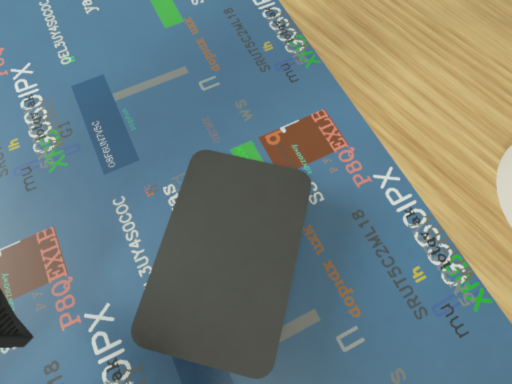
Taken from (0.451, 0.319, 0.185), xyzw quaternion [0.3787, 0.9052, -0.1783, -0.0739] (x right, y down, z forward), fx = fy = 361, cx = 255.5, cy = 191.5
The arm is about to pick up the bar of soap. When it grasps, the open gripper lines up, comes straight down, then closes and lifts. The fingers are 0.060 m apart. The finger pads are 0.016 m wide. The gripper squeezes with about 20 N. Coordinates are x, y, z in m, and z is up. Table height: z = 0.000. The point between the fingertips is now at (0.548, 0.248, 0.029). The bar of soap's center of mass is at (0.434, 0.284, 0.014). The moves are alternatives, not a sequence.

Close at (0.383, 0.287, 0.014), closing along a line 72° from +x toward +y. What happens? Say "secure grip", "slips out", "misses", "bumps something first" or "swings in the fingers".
slips out

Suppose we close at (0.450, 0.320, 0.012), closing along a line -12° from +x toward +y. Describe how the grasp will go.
It slips out as the fingers close.
